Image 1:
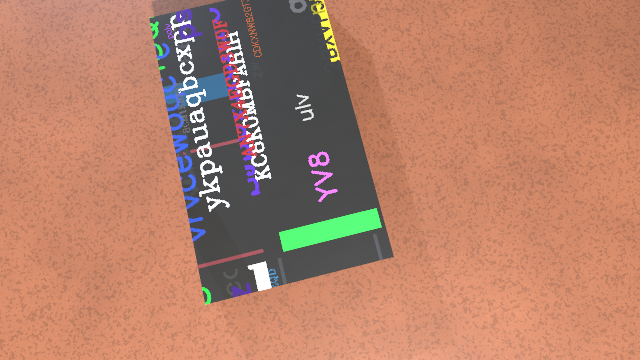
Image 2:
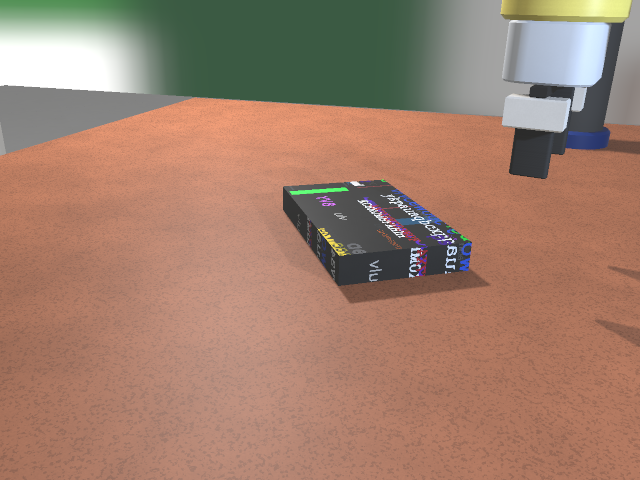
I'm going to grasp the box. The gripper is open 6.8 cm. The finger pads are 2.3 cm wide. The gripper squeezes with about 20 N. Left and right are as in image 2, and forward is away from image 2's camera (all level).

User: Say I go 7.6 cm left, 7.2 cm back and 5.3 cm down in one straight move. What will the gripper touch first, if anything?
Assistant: The box
